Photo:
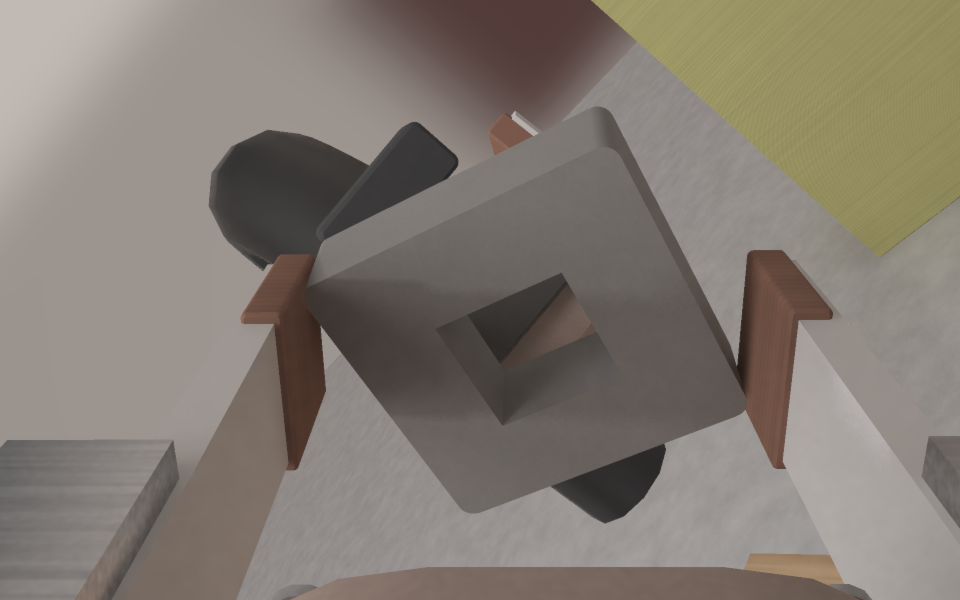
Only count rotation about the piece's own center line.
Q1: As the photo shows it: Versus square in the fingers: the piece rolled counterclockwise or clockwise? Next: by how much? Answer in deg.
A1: Counterclockwise, 28°
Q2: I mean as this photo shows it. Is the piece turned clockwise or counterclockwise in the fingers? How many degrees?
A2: Counterclockwise, 28°
